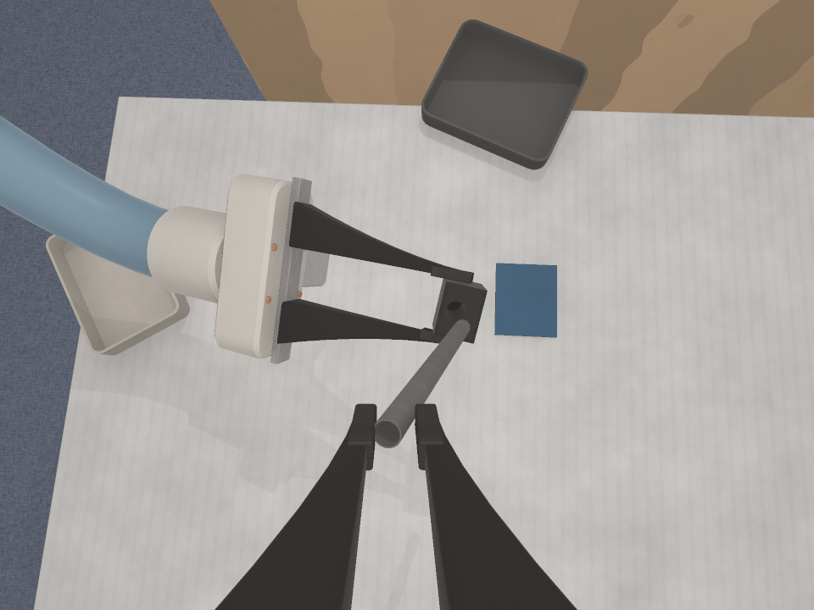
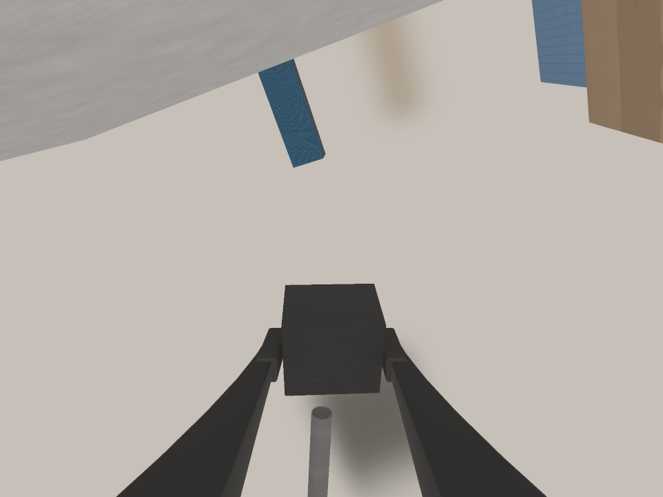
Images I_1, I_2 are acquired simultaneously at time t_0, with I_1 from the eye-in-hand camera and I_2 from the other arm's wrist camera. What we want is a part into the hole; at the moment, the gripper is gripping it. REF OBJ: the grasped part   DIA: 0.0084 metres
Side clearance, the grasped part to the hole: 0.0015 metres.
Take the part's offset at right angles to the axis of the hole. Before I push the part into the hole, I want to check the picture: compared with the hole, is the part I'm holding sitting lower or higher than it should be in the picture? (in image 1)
lower

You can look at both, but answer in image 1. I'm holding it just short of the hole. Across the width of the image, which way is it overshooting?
To the right.

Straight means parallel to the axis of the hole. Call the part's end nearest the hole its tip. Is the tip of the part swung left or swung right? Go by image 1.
It's swung right.

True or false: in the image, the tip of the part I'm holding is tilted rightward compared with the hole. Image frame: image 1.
True

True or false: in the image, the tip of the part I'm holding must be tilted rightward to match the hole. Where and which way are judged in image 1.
False
